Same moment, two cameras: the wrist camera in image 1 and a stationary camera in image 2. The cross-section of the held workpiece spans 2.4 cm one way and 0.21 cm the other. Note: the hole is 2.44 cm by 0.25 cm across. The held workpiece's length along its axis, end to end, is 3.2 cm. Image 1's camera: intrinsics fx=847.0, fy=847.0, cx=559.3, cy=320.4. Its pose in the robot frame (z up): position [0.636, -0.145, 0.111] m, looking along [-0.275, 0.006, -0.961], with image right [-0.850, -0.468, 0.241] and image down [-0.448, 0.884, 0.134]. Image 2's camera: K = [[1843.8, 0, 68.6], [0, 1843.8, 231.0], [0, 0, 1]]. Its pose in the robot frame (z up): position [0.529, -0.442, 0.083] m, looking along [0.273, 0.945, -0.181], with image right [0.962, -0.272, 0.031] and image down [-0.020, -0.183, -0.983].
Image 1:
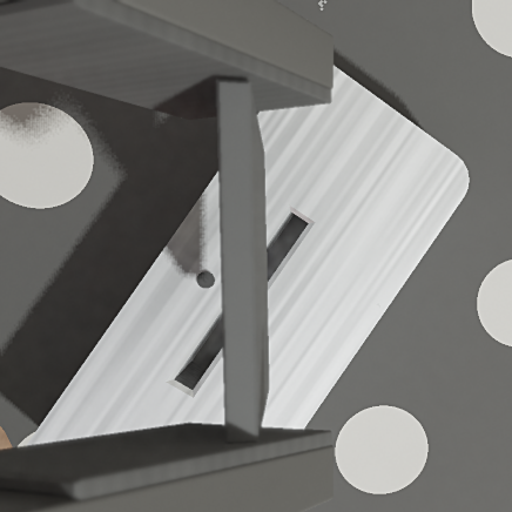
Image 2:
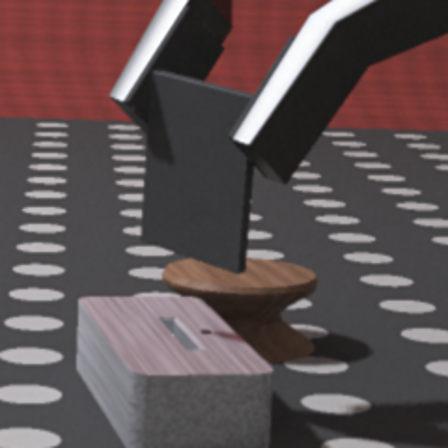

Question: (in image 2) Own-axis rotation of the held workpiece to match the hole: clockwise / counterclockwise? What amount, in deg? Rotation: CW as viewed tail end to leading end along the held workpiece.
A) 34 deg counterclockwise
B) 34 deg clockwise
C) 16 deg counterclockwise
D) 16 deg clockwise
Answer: B
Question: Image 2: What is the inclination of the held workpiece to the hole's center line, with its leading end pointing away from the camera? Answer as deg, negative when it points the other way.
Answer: +6
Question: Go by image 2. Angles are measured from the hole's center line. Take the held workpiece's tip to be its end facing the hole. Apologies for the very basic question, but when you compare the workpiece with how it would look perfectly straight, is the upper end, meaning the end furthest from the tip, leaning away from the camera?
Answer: No
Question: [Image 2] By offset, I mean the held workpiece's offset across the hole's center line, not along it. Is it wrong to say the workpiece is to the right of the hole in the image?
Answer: No
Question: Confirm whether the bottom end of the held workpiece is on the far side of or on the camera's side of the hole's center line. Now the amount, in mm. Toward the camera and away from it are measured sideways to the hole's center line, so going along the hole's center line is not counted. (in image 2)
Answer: Camera's side, 5.8 mm
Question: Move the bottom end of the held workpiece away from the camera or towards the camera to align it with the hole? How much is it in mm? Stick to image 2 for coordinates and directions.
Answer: Away, 5.8 mm
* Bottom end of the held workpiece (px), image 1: (256, 271)
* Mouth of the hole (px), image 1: (241, 301)
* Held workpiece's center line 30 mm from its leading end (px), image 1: (239, 264)
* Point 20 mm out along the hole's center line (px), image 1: (216, 324)
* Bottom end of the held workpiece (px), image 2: (191, 256)
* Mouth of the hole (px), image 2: (181, 333)
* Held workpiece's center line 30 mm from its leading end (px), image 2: (203, 93)
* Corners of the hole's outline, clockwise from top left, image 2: (161, 318), (173, 318), (202, 349), (189, 349)
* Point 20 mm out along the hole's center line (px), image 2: (185, 226)
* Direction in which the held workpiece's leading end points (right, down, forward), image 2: [-0.05, 0.96, 0.29]
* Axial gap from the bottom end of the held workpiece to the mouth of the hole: 15.6 mm
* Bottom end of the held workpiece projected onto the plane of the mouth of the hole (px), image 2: (188, 340)
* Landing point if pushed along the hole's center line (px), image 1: (269, 261)
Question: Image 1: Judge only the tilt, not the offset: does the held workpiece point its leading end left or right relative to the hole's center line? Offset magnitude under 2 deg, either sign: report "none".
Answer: Left
